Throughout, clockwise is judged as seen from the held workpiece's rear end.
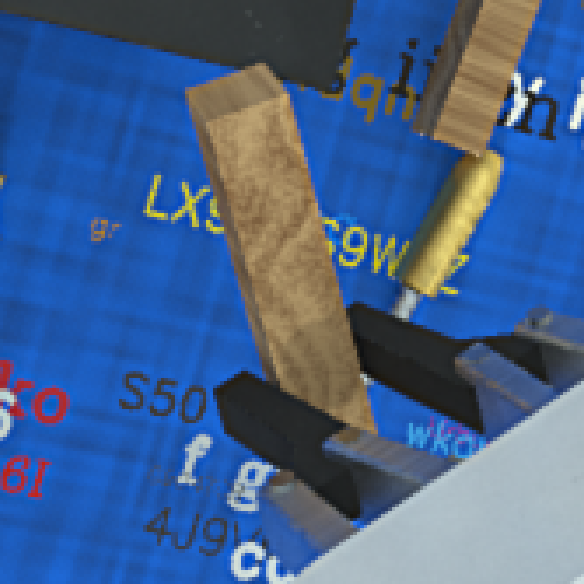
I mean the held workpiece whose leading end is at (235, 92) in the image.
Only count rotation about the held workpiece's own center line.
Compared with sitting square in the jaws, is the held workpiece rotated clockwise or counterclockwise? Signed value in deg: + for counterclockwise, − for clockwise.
20
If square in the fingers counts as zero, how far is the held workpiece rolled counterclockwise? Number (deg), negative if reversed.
20
